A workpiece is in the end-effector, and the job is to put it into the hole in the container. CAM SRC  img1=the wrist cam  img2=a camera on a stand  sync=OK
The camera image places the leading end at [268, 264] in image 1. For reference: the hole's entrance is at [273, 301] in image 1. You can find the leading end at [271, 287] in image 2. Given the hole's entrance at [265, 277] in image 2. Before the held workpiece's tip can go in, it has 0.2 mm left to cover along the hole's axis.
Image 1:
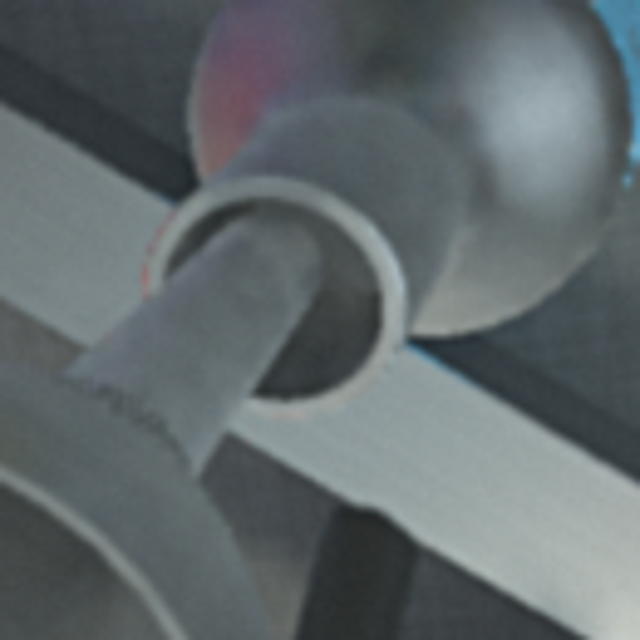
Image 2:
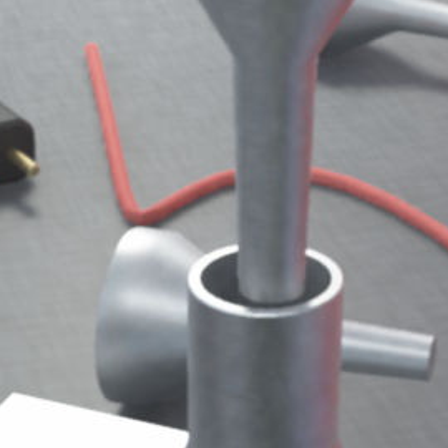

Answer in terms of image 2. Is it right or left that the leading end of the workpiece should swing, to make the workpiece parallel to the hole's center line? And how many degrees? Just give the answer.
0°
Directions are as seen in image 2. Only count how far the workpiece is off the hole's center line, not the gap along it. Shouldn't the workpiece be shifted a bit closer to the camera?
No
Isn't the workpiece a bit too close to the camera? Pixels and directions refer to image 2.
Yes
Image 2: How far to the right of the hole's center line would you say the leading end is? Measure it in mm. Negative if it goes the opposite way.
+1
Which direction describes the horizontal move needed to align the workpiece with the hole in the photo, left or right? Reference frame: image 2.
Left
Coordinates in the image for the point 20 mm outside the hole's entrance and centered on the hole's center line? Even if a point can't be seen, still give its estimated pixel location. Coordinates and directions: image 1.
[210, 379]
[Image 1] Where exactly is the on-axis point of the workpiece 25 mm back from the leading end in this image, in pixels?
[185, 360]
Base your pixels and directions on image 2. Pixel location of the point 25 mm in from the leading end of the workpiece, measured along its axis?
[273, 161]
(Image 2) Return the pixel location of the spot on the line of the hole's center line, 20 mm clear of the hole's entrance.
[266, 178]
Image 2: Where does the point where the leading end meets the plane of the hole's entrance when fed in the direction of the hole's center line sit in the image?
[271, 288]
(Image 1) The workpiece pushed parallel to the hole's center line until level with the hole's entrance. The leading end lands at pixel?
[268, 263]
